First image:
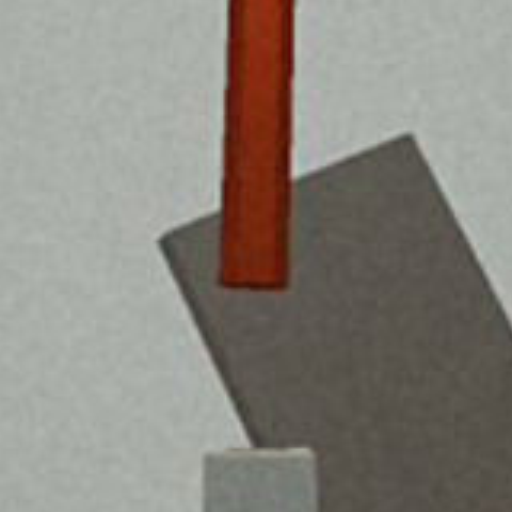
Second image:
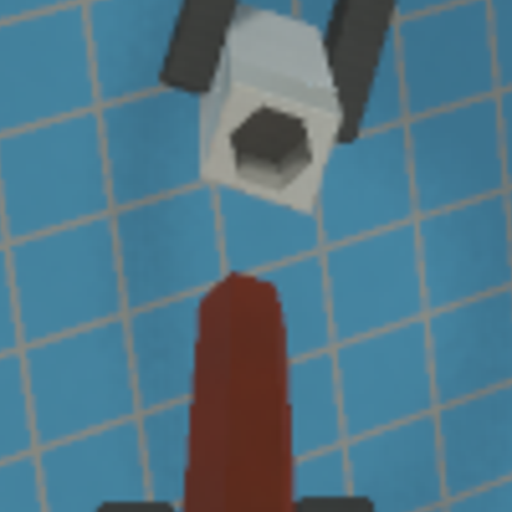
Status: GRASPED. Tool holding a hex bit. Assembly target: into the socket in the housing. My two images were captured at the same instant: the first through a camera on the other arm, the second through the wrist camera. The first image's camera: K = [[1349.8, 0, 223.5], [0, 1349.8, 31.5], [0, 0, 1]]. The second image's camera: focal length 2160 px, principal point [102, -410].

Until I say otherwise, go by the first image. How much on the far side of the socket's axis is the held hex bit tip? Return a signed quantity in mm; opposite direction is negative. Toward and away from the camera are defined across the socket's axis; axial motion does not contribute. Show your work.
The first image: tip at [253, 289], socket at [258, 449]
The second image: tip at [242, 313], socket at [271, 148]
Let g be the gap along the axis, d the offset away from the first image's camera, and s the offset to the right in the first image
s ≈ -0.5 mm
In the first image it looks 19.0 mm out along the axis: 1.0 g + 0.04 d = 19.0
In the second image it looks 15.0 mm out along the axis: 0.26 g + 0.86 d - 0.43 s = 15.0
Solving: g = 18.5 mm, d = 11.6 mm
=> 11.6
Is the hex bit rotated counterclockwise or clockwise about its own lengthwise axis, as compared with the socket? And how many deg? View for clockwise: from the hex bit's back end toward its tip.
1° counterclockwise
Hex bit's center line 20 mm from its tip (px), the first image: [257, 129]
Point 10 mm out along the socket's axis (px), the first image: [257, 358]
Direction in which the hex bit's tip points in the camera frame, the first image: [-0.03, 0.97, -0.24]
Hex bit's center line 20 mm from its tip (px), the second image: [241, 384]
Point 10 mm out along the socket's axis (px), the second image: [274, 174]
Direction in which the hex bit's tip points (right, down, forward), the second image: [0.07, 0.03, 1.00]
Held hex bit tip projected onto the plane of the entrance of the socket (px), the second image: [238, 253]
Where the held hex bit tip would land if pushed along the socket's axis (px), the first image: [254, 445]
